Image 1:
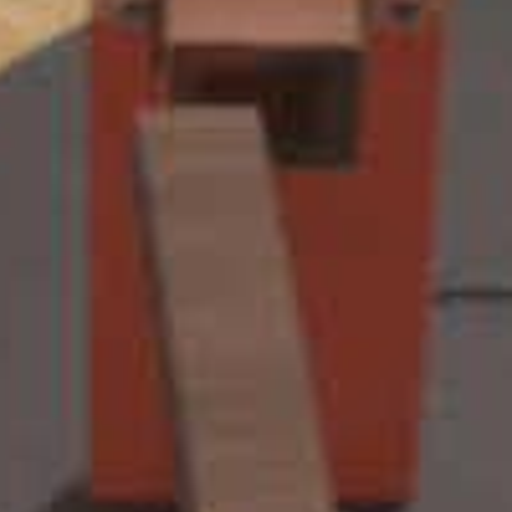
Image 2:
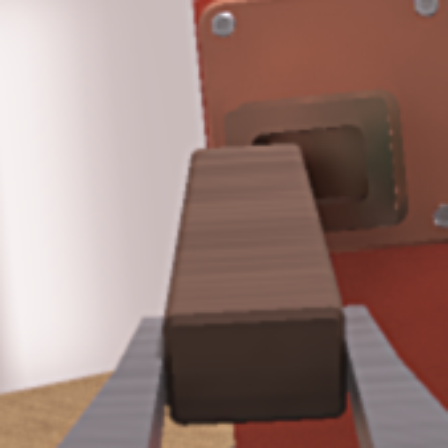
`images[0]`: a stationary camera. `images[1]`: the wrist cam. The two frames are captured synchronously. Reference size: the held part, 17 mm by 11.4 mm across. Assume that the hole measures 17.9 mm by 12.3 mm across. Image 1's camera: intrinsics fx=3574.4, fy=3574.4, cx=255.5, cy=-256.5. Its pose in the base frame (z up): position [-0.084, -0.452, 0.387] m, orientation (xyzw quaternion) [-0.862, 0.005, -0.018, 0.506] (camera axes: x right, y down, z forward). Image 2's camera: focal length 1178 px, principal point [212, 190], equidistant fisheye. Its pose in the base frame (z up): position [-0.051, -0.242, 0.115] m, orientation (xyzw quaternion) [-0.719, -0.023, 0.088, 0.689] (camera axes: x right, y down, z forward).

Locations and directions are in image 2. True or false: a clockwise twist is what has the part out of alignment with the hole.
True
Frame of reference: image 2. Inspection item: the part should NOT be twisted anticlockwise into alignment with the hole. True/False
False
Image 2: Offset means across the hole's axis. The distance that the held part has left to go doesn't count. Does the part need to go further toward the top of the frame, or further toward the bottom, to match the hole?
Further toward the top
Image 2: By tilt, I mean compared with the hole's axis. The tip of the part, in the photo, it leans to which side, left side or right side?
left
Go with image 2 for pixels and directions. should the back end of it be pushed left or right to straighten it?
left
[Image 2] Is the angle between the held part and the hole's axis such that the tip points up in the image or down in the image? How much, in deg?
Up, 11°
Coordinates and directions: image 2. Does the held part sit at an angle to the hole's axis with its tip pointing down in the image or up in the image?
Up
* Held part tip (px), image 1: [192, 133]
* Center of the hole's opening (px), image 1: [263, 106]
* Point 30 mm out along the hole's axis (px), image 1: [270, 241]
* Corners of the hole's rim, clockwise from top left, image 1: [198, 67], [331, 68], [328, 143], [196, 142]
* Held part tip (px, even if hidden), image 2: [246, 181]
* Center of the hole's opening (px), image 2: [310, 168]
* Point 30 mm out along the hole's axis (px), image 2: [294, 175]
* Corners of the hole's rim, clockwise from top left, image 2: [250, 135], [362, 124], [369, 201], [258, 211]
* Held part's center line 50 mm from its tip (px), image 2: [251, 280]
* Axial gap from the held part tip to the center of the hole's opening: 5.1 mm
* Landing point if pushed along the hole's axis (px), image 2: [250, 179]
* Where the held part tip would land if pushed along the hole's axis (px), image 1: [192, 111]
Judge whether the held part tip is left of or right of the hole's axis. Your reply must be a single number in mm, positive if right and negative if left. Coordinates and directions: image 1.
-9.7
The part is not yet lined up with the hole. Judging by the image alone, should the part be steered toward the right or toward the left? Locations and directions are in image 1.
Toward the right
